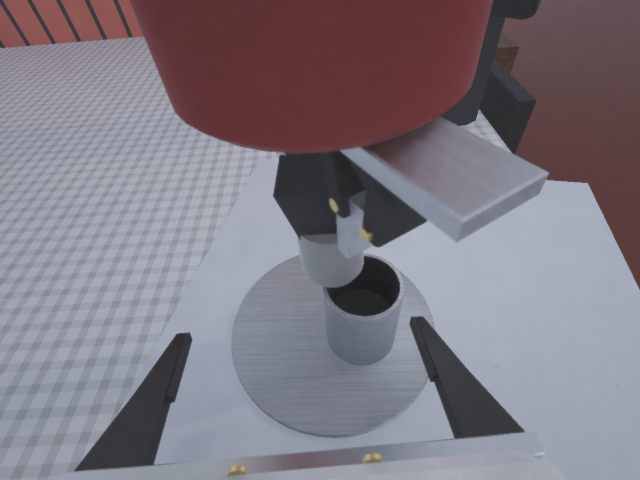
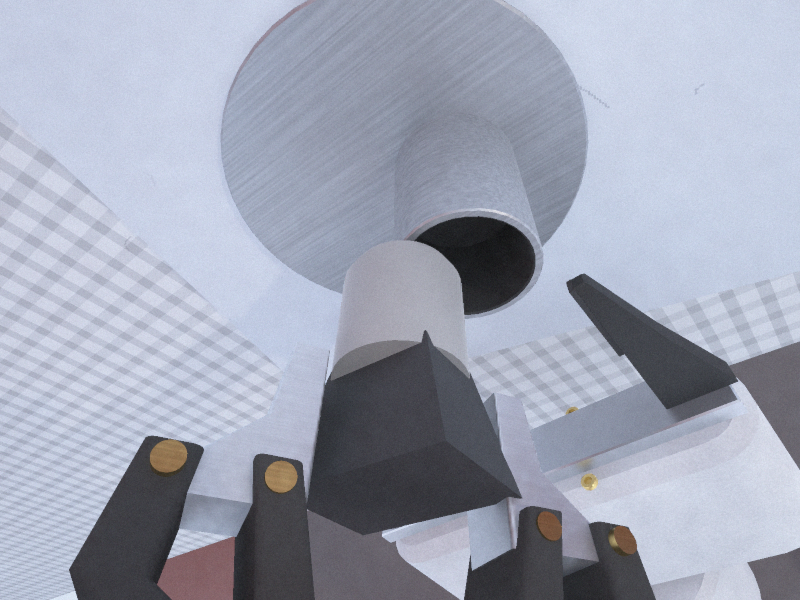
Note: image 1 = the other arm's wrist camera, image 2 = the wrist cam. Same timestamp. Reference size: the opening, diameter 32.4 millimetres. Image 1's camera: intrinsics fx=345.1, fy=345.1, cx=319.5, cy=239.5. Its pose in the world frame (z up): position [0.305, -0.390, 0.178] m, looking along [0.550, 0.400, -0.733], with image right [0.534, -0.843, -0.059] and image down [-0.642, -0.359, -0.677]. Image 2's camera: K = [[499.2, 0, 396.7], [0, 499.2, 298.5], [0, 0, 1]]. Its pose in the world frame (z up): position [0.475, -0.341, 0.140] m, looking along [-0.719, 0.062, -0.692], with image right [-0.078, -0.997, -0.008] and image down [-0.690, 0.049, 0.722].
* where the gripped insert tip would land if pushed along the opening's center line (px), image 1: (333, 269)
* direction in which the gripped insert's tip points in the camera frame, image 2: [0.03, -0.73, 0.69]
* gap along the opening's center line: 2.2 mm
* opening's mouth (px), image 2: (467, 270)
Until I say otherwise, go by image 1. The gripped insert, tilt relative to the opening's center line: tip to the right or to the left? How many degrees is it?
right, 1°
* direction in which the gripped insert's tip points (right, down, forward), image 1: [0.08, 0.68, 0.73]
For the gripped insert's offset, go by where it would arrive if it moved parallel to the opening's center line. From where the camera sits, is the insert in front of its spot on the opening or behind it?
behind
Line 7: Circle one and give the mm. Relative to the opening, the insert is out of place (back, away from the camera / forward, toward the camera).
Back, away from the camera, 8.4 mm
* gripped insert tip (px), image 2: (402, 278)
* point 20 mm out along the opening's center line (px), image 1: (364, 255)
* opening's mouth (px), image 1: (362, 283)
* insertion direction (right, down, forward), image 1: [0.06, 0.68, 0.73]
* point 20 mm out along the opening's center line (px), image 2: (475, 332)
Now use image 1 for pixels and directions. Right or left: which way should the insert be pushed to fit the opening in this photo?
It should be pushed to the right.
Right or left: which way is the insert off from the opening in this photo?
It's off to the left.
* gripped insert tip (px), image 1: (332, 266)
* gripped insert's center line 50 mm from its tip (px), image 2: (397, 473)
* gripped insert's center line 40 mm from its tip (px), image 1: (327, 201)
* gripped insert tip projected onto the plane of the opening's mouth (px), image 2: (402, 272)
